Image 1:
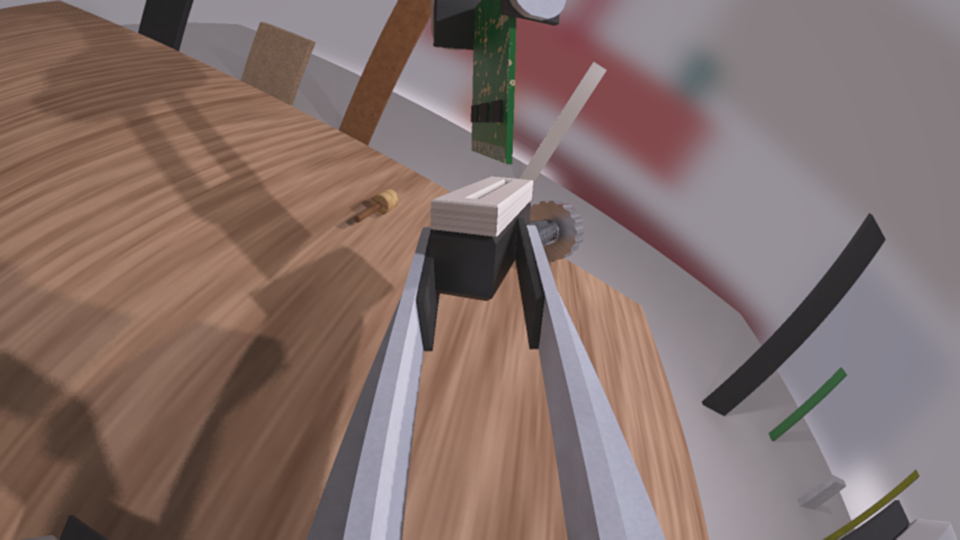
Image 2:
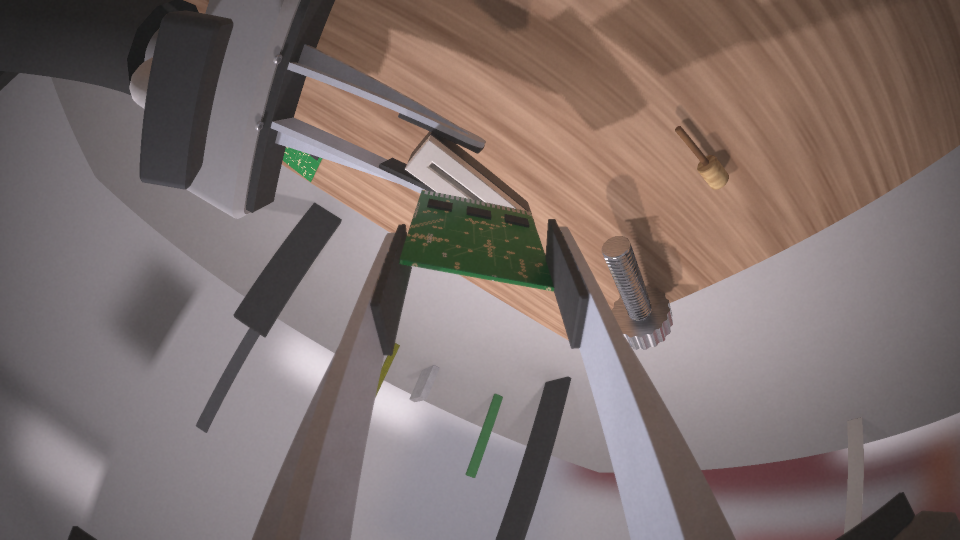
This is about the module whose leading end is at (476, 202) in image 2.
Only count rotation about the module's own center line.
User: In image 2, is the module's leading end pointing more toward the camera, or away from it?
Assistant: away

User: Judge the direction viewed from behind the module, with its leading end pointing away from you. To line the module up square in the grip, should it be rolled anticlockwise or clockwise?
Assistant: anticlockwise

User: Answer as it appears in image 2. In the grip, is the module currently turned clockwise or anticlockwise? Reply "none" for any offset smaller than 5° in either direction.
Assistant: clockwise
